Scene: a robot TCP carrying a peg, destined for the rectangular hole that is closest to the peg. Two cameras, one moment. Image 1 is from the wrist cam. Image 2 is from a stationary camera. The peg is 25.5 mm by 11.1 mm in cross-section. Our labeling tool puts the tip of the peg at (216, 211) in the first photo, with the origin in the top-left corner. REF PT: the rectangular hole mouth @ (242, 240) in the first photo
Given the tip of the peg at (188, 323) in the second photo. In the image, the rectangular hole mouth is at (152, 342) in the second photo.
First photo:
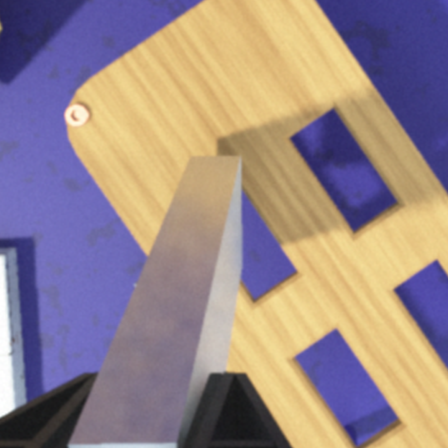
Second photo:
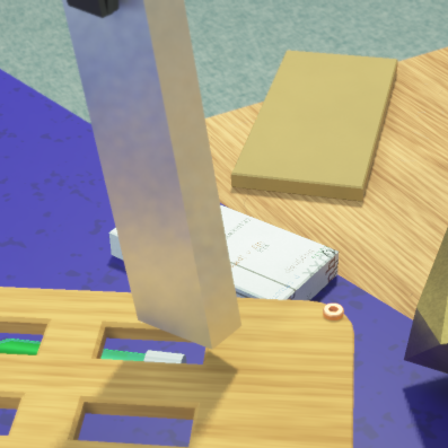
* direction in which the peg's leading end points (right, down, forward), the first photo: [-0.03, -0.17, 0.99]
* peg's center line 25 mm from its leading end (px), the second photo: (171, 237)
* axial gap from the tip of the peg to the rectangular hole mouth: 7.2 mm

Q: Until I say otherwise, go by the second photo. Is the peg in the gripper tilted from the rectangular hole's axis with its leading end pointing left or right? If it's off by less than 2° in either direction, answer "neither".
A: right

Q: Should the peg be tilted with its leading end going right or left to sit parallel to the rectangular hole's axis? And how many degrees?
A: 7° left
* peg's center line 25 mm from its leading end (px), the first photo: (205, 252)
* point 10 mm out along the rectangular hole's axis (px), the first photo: (239, 250)

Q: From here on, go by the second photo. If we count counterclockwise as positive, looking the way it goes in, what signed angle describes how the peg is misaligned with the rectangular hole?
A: -34°

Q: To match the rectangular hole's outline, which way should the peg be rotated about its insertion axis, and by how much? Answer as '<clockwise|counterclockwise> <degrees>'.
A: counterclockwise 34
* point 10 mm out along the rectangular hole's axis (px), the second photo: (150, 312)

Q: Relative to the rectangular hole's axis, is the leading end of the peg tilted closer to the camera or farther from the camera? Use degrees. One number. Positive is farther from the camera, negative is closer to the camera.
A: -6
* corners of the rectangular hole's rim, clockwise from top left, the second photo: (105, 323), (208, 328), (202, 361), (95, 356)

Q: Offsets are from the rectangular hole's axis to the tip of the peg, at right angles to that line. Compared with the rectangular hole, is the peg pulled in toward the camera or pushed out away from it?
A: Pulled in

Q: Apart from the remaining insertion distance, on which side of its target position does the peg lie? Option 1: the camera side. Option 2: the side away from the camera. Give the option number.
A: 1

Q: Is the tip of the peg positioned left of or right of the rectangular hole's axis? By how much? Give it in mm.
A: 9.5 mm right

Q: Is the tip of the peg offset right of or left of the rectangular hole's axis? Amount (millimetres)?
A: 9.5 mm right
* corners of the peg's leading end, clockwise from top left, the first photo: (190, 156), (240, 155), (242, 265), (192, 265)
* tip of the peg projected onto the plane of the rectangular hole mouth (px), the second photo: (190, 344)
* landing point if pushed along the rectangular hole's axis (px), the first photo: (219, 206)
